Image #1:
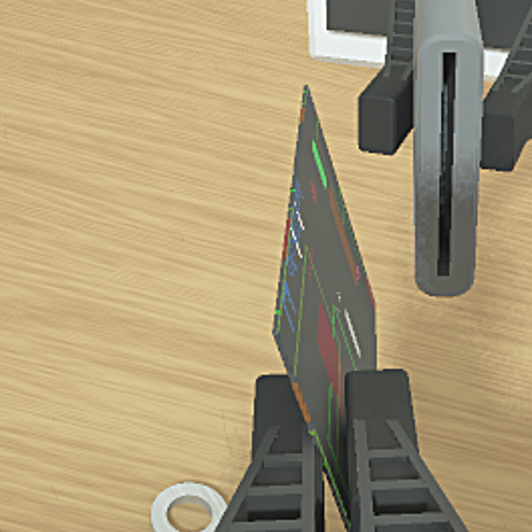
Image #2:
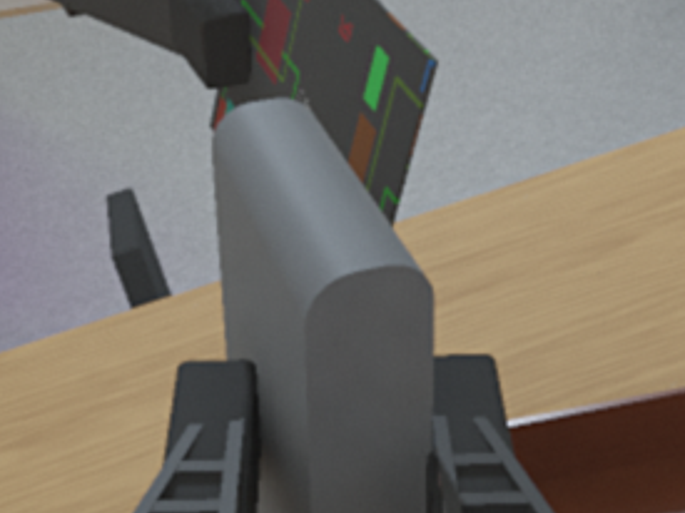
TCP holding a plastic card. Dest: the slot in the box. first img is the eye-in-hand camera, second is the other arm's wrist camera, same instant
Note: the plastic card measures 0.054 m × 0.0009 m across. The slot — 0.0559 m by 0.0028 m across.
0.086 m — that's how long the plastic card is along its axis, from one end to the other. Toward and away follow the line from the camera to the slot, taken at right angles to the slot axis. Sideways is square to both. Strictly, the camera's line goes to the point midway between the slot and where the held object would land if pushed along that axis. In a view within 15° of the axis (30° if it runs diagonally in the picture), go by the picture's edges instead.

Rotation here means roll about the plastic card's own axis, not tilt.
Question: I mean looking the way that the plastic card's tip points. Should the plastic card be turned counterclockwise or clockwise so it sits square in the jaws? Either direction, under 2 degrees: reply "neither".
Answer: Clockwise
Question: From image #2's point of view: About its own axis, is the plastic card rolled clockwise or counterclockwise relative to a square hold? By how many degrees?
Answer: Clockwise, 13.8 degrees
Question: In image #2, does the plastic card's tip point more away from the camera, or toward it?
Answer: Toward
